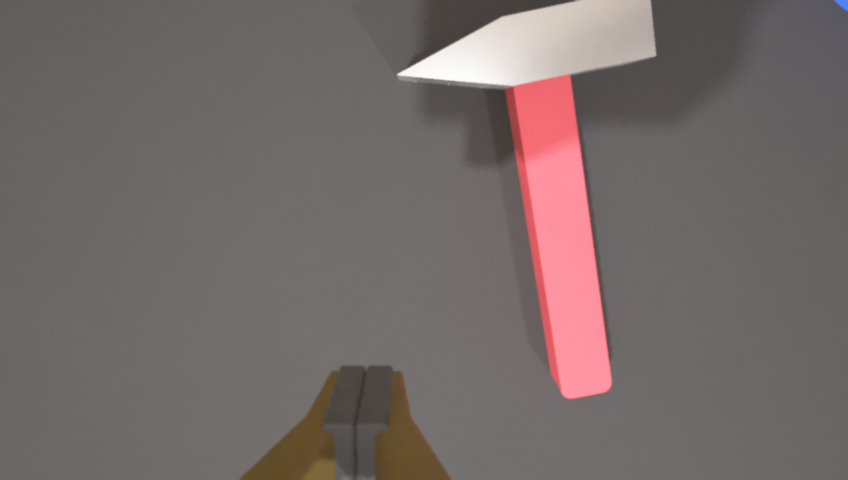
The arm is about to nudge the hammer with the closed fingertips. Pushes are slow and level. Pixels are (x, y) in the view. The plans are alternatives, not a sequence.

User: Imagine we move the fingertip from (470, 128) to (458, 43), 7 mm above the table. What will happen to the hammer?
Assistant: It slides, and turns clockwise by about 30° (seen from above).

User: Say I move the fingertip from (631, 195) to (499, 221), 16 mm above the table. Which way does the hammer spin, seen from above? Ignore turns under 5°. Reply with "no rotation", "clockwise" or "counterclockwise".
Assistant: clockwise

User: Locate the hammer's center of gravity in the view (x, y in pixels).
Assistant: (543, 65)

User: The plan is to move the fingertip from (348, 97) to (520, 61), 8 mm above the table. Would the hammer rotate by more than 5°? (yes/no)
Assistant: yes

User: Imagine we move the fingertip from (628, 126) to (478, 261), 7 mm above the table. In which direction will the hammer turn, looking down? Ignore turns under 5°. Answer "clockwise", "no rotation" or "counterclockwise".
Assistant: clockwise

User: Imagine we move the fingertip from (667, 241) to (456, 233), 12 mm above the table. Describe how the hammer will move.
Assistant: It slides, and turns clockwise by about 45° (seen from above).
